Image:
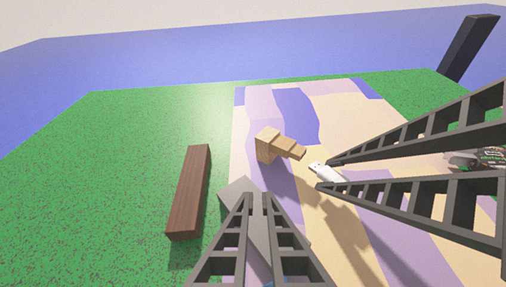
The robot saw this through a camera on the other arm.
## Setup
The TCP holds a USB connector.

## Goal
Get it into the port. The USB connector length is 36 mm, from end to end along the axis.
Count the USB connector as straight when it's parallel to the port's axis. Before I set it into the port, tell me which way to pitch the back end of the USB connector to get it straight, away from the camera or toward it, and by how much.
Away from the camera by 17°

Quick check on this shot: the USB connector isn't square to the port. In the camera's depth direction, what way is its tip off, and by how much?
Away from the camera, 17°

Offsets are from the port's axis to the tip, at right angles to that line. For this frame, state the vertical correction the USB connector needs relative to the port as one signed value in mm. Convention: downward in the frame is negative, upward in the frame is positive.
+5.4 mm

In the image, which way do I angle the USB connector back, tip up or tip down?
Tip down

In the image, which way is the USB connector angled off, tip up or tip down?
Tip up
